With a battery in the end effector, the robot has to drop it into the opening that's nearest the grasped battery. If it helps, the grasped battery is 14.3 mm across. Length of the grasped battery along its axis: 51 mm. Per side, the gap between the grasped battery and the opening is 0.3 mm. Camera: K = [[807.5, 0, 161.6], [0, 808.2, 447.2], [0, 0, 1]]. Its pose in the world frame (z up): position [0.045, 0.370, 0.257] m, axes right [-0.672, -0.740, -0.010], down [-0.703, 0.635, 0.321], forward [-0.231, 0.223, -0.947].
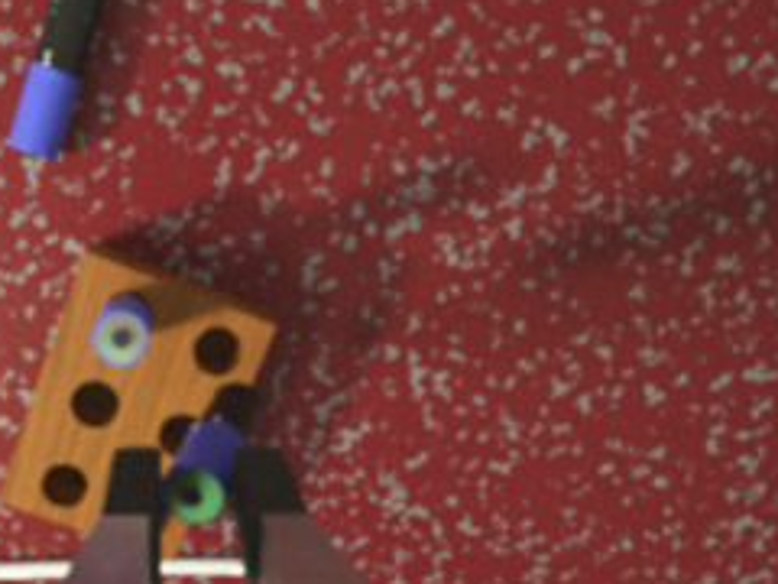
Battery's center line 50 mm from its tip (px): (192, 495)

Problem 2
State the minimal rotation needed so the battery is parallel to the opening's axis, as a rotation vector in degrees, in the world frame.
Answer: [15, -5, 0]

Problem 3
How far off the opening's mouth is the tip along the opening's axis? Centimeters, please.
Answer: Can't tell exactly from nearly end-on: probably 1.80 to 4.30 cm. A look from the side would help.
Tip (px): (237, 407)

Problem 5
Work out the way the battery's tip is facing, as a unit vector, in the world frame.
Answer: [-0.09, -0.27, -0.96]

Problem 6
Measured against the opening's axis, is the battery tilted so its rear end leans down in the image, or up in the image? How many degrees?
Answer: Down, 6°

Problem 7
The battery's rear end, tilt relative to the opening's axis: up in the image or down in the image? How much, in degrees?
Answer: Down, 6°
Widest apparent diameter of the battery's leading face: 55 px
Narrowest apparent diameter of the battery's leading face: 50 px

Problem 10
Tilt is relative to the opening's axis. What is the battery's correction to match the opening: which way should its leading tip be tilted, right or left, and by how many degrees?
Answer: Left, 15 degrees

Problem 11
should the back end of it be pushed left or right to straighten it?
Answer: right
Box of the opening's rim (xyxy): [192, 326, 243, 376]
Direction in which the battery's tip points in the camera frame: [0.27, -0.41, 0.87]
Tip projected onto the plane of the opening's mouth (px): (229, 380)

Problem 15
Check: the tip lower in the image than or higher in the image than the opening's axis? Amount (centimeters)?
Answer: Lower, 0.87 cm

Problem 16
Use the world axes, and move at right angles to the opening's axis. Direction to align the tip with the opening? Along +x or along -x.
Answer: +x
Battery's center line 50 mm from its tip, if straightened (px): (256, 474)
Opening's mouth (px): (217, 351)
